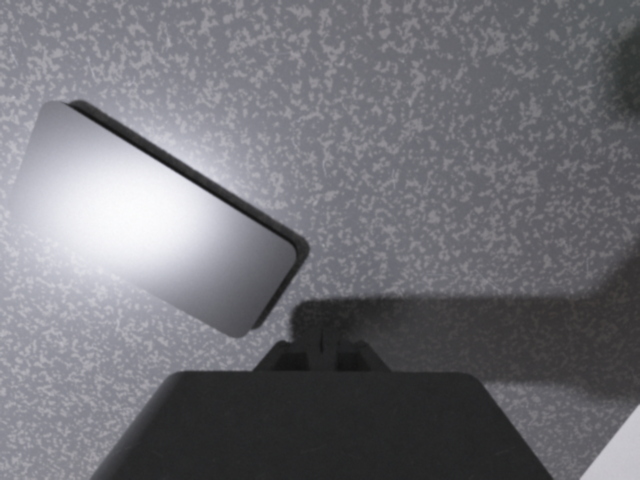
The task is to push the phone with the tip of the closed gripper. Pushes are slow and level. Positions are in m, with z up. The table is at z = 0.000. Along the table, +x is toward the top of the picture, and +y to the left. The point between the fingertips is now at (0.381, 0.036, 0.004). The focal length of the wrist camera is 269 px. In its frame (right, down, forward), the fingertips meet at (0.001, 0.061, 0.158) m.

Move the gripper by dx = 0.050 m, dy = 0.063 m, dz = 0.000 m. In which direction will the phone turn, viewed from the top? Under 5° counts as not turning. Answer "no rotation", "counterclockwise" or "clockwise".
no rotation

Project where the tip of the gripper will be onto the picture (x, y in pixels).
(207, 263)

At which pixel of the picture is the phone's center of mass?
(159, 230)

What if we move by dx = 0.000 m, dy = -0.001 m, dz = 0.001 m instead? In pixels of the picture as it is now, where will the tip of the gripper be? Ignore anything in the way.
(323, 345)
